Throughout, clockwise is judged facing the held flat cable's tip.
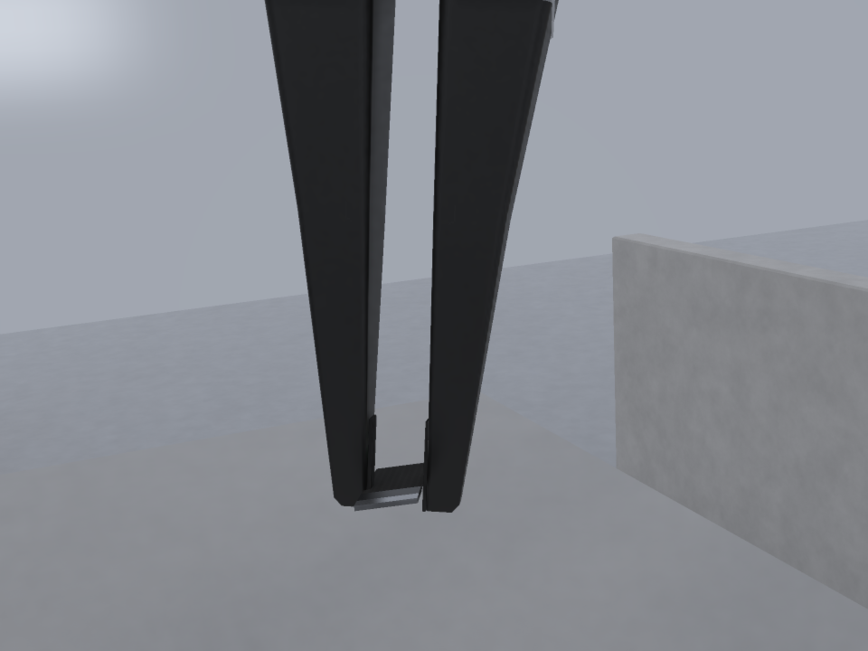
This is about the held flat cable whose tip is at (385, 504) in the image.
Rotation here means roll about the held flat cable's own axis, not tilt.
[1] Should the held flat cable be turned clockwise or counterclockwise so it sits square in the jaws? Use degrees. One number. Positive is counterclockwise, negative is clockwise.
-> -10
